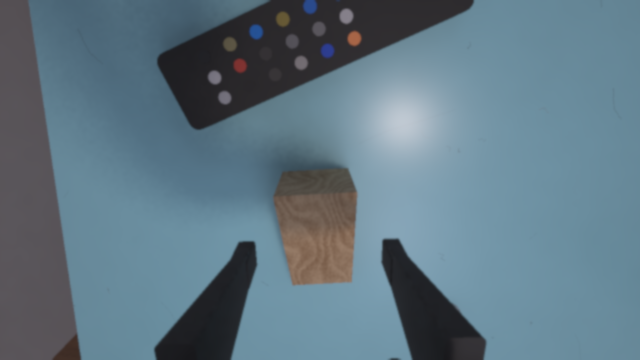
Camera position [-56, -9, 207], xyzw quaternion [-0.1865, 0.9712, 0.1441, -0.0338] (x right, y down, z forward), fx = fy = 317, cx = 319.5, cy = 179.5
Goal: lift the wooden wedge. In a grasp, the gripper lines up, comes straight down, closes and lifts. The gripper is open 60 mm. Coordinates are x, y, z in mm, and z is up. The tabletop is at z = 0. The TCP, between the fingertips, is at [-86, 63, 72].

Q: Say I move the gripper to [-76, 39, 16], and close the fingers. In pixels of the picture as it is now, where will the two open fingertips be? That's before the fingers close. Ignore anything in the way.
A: [269, 170] and [365, 168]

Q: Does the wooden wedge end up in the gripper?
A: Yes

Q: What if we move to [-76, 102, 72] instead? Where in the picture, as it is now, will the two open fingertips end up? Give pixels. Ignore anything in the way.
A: [214, 311] and [332, 308]

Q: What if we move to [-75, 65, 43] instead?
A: [247, 223] and [353, 221]

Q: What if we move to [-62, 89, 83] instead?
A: [184, 296] and [315, 293]

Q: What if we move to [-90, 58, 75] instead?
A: [266, 251] and [395, 248]
